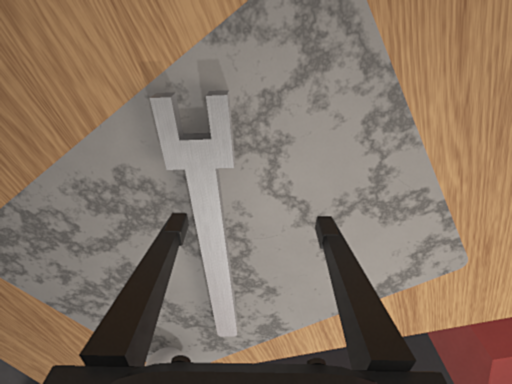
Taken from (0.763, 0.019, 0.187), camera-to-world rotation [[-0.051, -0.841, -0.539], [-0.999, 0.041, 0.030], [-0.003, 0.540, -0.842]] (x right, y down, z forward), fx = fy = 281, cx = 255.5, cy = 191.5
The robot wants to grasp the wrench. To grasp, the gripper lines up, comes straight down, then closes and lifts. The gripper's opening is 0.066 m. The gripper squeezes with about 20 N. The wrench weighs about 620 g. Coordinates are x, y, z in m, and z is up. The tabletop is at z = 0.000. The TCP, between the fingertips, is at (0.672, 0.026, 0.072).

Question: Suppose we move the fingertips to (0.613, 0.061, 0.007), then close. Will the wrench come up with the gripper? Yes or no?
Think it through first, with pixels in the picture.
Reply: Open fingertips: (174, 227) and (254, 229)
Their height above the table: 0.007 m
Way in: clear.
The fingers overlap it by 0.006 m from their tips.
Width at the pads: 0.021 m
Once gripped, the pads press on it head-on.
Weight: about 620 g
Center of mass: (213, 235), 0.008 m horizontally from the middle of where it's gripped
The pads can hold that.
Answer: Yes

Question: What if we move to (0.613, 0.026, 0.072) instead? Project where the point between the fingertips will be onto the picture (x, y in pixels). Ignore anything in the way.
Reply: (257, 293)
